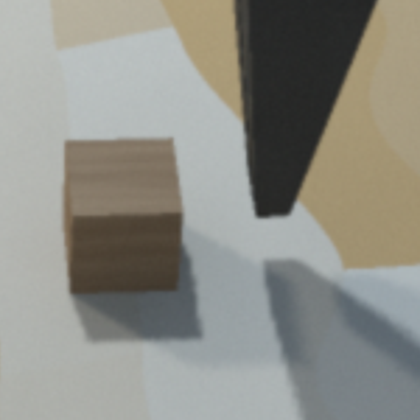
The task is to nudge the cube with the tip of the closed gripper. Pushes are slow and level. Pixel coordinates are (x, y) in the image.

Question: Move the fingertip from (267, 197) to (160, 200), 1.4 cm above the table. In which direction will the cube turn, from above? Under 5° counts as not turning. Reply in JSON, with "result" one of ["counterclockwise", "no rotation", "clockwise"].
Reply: {"result": "no rotation"}
